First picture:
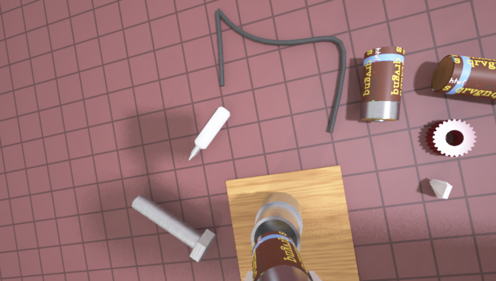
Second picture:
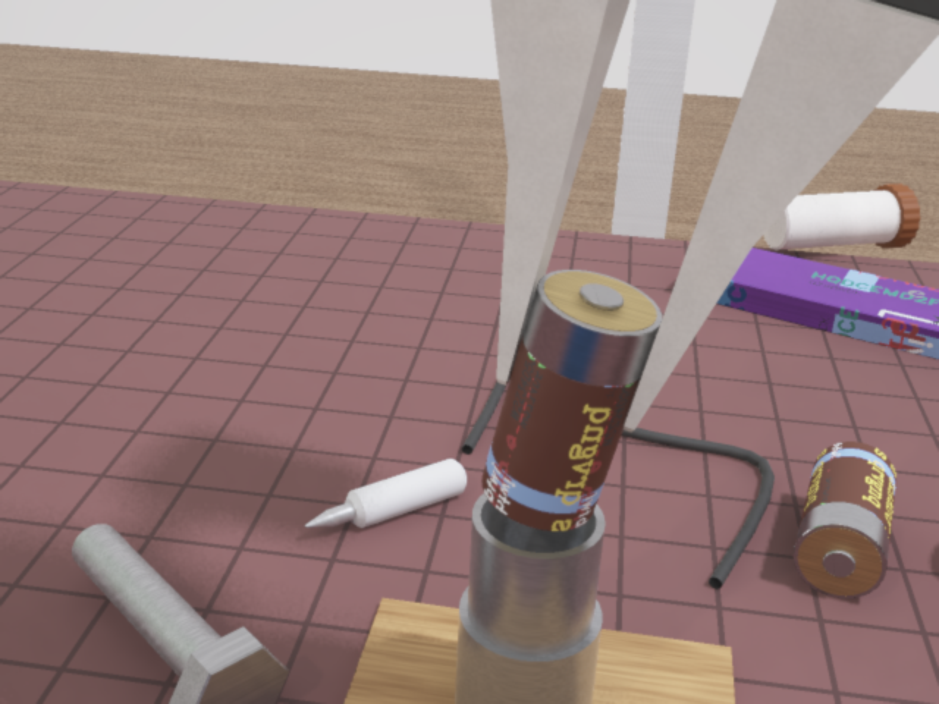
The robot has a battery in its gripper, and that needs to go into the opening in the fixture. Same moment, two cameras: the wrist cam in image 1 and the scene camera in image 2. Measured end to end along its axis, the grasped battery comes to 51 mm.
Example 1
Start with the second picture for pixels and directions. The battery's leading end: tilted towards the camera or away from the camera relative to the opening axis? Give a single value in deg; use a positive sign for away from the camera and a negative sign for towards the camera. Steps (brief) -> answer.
If it were straight, the battery would be seen about 56° from end-on
It's seen about 54° from end-on
Its tail end leans 56 - 54 = 2° towards the camera, so its leading end points away from the camera
Answer: 2

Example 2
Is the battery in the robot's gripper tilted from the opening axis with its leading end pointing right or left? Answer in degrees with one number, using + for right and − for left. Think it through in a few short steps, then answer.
Leading end at x=537, y=493
50 mm back along its center line: x=600, y=299
If it were straight, that would be at x=554, y=288
The difference has a component of 46.4 px right
At about 4.99 px/mm, that's 46.4 / 4.99 = 9.3 mm
Its tail end leans asin(9.3 / 50) = 11° that way, so its leading end points left
Answer: -11

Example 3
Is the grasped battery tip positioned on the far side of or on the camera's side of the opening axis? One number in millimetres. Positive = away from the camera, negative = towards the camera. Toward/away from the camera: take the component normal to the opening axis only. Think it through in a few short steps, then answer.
The second picture: leading end at x=537, y=493, opening at x=538, y=517
The first picture: leading end at x=274, y=253, opening at x=275, y=240
Let g be the gap along the axis, d the offset away from the second picture's camera, and s the offset to the right in the second picture
s ≈ -0.6 mm
In the second picture it looks 5.2 mm out along the axis: 0.81 g + 0.58 d = 5.2
In the first picture it looks 6.5 mm out along the axis: 0.4 g - 0.84 d - 0.36 s = 6.5
Solving: g = 8.8 mm, d = -3.3 mm
Answer: -3.3
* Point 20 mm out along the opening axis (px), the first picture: x=272, y=256
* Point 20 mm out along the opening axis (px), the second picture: x=544, y=442
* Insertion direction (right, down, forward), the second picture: [-0.04, 0.89, 0.46]
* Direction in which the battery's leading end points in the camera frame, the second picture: [-0.22, 0.84, 0.50]
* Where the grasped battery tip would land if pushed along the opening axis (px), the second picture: x=535, y=525
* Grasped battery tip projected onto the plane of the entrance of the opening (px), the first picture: x=275, y=246
